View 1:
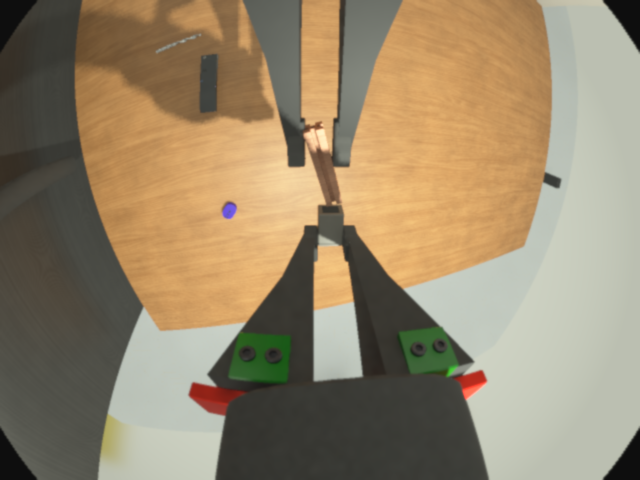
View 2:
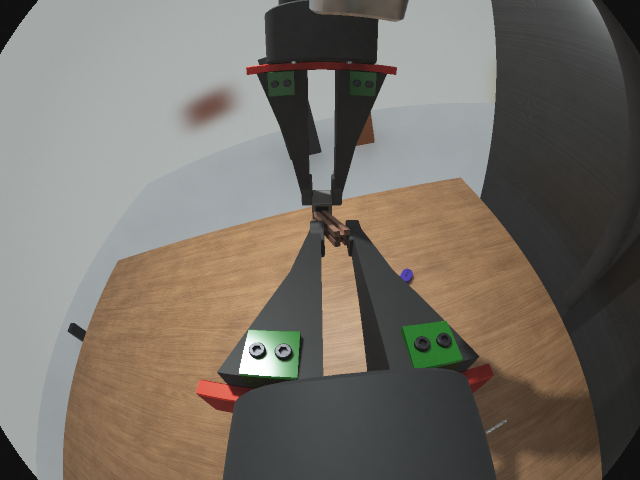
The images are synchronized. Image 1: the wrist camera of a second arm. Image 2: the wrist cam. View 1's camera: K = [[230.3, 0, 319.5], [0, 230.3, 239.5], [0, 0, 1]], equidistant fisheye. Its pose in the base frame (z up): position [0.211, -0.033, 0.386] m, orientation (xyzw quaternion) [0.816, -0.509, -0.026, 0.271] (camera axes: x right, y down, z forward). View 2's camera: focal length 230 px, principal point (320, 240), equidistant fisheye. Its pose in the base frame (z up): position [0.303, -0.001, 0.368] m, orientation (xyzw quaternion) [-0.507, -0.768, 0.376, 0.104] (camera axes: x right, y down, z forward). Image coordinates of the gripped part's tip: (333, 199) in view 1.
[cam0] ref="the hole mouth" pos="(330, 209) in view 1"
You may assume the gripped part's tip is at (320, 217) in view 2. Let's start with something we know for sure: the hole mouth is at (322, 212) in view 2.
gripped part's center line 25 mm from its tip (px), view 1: (324, 168)
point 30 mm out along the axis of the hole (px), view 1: (332, 163)
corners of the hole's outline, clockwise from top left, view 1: (321, 205), (338, 205), (339, 212), (322, 212)
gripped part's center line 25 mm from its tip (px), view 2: (329, 225)
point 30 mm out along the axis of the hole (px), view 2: (322, 235)
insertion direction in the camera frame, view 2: [-0.01, -0.67, 0.75]
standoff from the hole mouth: 6.9 mm
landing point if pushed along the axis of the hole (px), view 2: (320, 212)
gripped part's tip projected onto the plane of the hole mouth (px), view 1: (333, 209)
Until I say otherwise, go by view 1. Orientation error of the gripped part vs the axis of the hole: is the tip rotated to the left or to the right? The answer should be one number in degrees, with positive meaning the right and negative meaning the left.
13
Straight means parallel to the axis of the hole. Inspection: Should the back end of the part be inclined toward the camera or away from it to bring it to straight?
The back end should be inclined 22° away from the camera.
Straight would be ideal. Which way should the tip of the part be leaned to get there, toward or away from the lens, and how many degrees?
Toward the lens, 22°
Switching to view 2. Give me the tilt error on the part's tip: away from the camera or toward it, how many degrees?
Away from the camera, 21°
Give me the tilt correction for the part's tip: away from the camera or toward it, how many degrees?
Toward the camera, 21°
